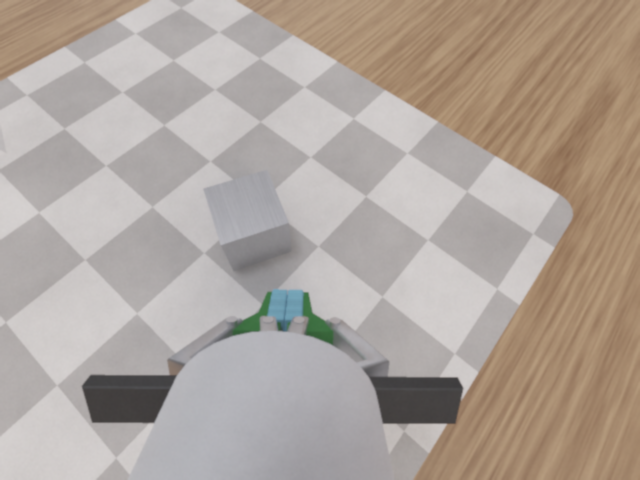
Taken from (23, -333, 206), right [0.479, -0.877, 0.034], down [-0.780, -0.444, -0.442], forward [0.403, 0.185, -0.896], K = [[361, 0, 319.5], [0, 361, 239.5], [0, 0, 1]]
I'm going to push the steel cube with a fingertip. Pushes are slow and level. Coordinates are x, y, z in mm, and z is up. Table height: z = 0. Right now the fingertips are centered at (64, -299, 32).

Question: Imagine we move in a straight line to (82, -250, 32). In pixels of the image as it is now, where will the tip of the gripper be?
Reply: (227, 229)

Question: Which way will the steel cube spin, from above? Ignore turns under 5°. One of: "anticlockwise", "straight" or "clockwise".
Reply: clockwise

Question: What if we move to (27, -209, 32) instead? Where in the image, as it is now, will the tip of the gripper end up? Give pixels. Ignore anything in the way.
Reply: (94, 278)

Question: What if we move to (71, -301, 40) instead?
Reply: (296, 286)

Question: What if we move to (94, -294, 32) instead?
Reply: (307, 248)

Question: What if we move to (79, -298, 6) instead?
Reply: (301, 290)

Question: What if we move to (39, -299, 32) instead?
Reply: (260, 346)

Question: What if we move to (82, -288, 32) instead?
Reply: (286, 261)
